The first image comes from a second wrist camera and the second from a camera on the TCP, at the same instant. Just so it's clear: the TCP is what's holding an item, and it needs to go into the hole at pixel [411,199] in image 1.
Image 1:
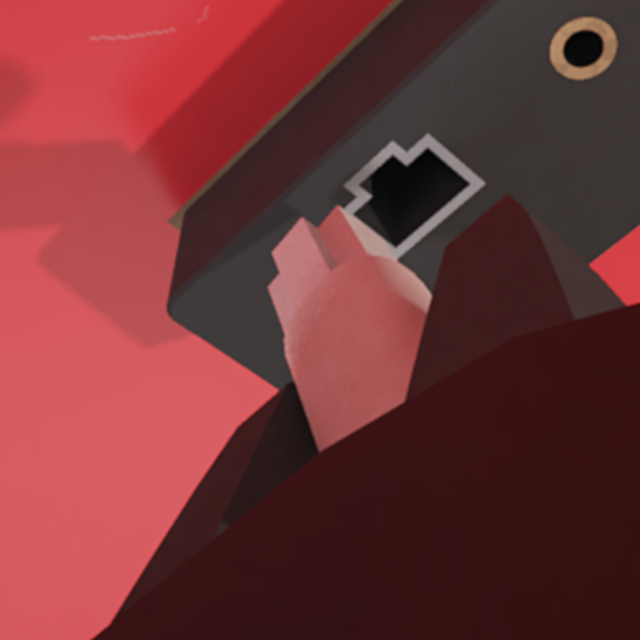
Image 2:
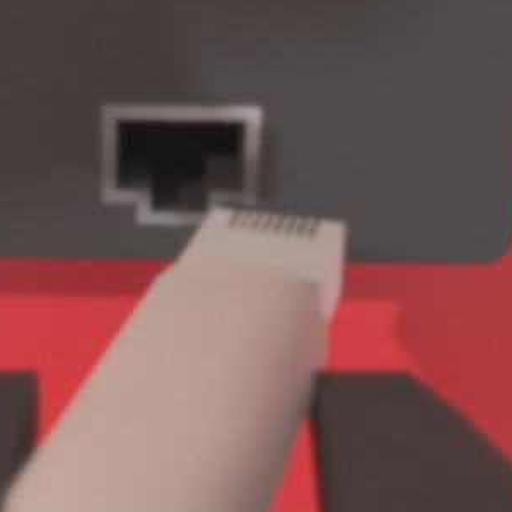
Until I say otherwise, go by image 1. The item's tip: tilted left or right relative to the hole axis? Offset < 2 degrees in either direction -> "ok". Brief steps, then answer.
Tip at [325, 262]
20 mm back along its center line: [369, 347]
If it were straight, that would be at [327, 390]
The difference has a component of 45.5 px right
At about 11.0 px/mm, that's 45.5 / 11.0 = 4.1 mm
Its back end leans asin(4.1 / 20) = 12° that way, so its tip points left
Answer: Left
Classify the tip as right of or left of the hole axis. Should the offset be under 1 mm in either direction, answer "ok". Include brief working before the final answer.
Tip at [325, 262], hole at [411, 199]
Gap along the axis ≈ 8.6 mm
Pushed straight in, it lands at [324, 218]
Its miss has a component of 88.2 px left
Scale that way ≈ 8.72 px/mm
Offset = 88.2 / 8.72 = 10.1 mm
Answer: Left
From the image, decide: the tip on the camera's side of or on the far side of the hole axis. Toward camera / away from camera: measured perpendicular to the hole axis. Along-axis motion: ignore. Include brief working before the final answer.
Image 1: tip at [325, 262], hole at [411, 199]
Image 2: tip at [277, 249], hole at [180, 155]
Let g be the gap along the axis, d the offset away from image 1's camera, and s the offset to the right in image 1
s ≈ -10.1 mm
In image 1 it looks 5.3 mm out along the axis: 0.54 g + 0.84 d + 0.07 s = 5.3
In image 2 it looks 8.4 mm out along the axis: 0.35 g - 0.68 d - 0.65 s = 8.4
Solving: g = 8.5 mm, d = 1.7 mm
Answer: Far side
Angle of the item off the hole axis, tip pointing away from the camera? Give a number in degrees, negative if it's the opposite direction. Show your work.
Tip at [325, 262]
20 mm back along its center line: [369, 347]
If it were straight, that would be at [327, 390]
The difference has a component of 32.4 px towards the camera
At about 8.32 px/mm, that's 32.4 / 8.32 = 3.9 mm
Its back end leans asin(3.9 / 20) = 11° that way, so its tip points away from the camera
Answer: 11
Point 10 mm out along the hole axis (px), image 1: [418, 249]
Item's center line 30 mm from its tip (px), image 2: [184, 430]
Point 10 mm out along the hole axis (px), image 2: [181, 196]
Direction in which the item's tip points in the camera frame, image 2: [0.28, -0.39, 0.88]
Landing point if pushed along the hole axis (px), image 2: [270, 211]
